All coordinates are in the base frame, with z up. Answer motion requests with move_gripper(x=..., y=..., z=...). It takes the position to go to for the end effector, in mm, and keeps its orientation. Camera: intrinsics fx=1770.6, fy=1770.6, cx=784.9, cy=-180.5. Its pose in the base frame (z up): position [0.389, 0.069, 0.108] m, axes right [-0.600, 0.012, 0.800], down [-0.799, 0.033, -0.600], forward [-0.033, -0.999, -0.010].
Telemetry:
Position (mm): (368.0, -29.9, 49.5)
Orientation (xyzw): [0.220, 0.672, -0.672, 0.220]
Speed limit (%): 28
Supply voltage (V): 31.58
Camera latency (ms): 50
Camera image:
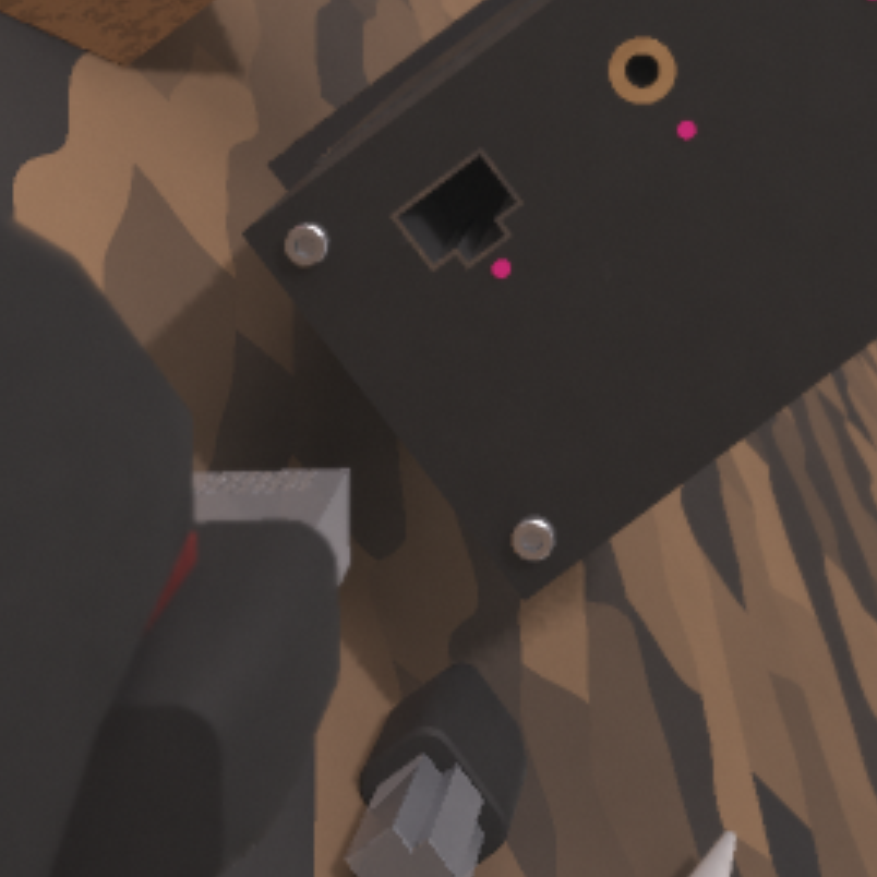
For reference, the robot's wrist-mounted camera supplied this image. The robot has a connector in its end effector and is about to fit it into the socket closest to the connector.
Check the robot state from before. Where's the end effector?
(368.0, -29.9, 49.5)

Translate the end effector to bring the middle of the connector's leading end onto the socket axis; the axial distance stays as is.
move_gripper(x=369.0, y=-29.9, z=49.2)
